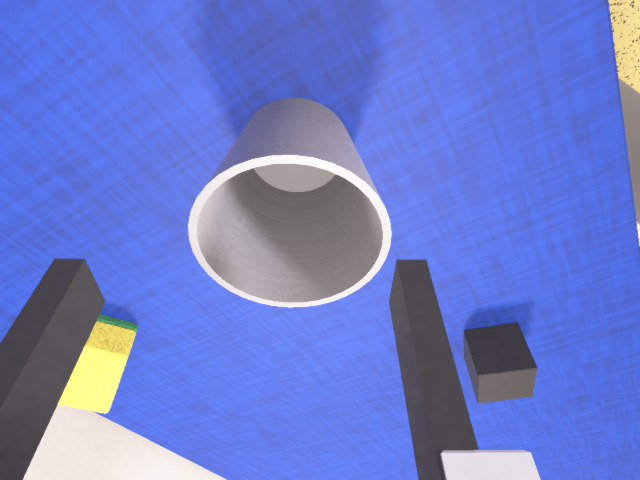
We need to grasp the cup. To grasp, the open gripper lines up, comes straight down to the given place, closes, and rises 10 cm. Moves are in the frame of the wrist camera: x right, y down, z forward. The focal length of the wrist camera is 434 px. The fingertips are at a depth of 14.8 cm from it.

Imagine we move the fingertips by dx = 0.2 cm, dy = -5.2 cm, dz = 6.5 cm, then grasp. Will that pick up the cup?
No.

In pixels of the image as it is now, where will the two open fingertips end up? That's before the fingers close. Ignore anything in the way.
(168, 162) and (374, 163)

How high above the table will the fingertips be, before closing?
3.1 cm
